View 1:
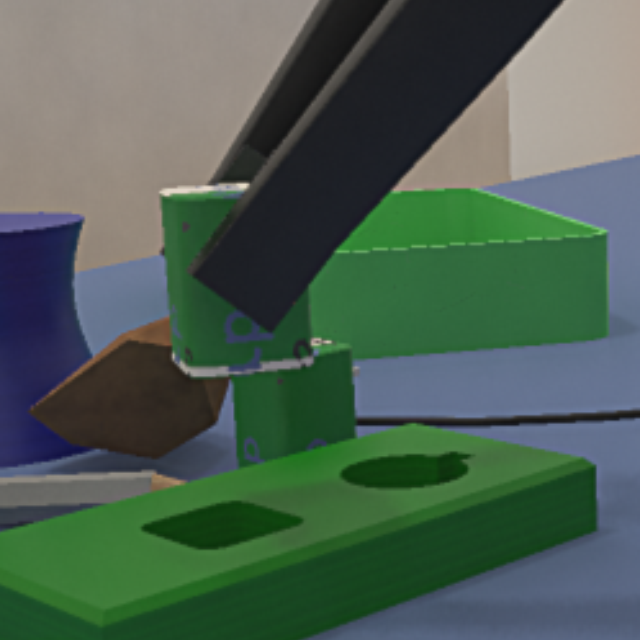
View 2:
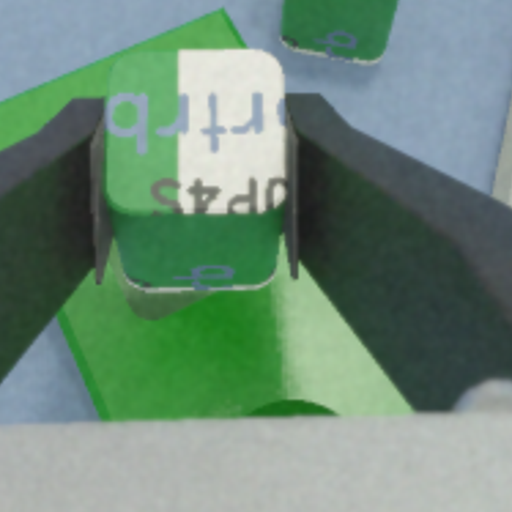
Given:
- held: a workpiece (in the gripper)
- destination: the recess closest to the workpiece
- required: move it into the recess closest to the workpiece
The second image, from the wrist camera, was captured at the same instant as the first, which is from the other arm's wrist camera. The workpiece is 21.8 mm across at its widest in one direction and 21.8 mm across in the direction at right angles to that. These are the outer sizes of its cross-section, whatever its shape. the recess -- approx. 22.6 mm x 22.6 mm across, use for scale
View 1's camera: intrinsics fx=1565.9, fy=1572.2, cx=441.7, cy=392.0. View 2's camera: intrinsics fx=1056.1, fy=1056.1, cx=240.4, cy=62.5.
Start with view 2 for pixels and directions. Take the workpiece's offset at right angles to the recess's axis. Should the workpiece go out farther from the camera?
Yes
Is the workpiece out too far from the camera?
No
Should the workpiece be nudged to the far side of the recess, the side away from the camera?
Yes
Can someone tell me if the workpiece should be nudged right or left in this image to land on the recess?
It should be nudged left.
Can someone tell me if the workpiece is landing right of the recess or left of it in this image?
It's landing right of it.
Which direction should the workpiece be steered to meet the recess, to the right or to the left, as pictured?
It should be steered to the left.
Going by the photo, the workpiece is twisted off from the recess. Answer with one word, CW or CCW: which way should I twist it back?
CCW
